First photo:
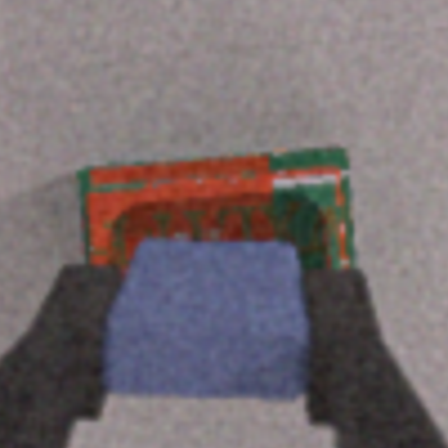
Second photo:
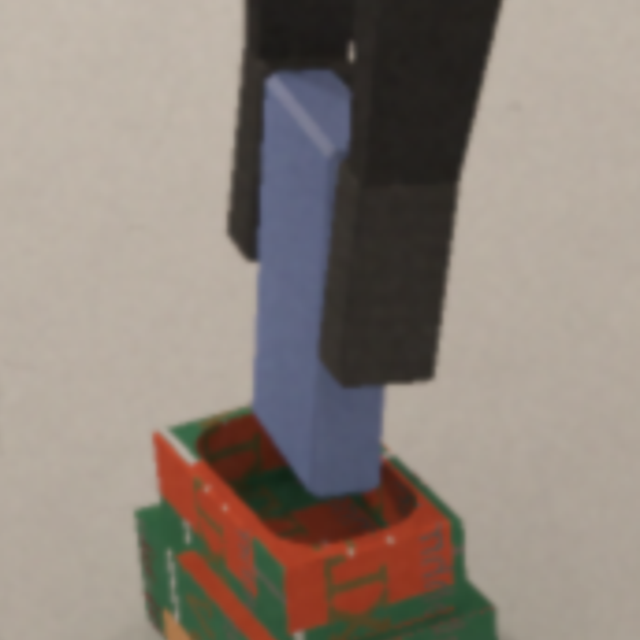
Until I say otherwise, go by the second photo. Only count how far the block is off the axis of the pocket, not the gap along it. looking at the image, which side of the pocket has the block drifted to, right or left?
right
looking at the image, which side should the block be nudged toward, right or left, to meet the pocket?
left
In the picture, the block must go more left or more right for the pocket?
More left
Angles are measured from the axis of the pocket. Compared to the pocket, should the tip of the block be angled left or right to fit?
Right.
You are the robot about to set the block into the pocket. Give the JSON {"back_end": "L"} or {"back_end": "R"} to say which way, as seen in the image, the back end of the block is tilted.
{"back_end": "R"}
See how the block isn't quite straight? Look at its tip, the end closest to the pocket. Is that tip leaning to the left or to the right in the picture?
Left
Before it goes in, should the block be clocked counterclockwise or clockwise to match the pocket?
counterclockwise
